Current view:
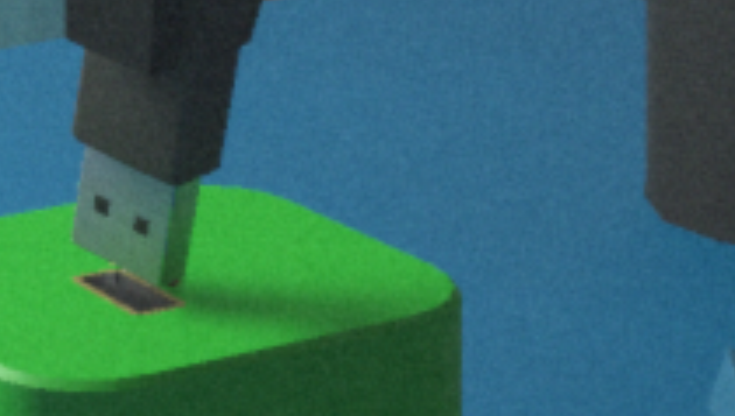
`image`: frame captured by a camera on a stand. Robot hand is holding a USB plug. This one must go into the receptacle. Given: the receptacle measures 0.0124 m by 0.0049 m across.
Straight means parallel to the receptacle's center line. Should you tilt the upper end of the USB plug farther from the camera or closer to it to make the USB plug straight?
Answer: farther
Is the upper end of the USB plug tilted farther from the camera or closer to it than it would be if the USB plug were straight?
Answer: closer
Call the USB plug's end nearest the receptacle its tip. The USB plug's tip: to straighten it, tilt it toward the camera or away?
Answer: Toward, by 8.0°.
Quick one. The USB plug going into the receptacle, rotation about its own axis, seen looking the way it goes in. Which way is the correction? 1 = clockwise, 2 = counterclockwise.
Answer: 1
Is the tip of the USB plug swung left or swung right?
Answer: It's swung left.
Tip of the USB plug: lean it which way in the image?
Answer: Right
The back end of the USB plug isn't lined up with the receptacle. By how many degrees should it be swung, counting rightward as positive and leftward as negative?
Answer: -9.5°
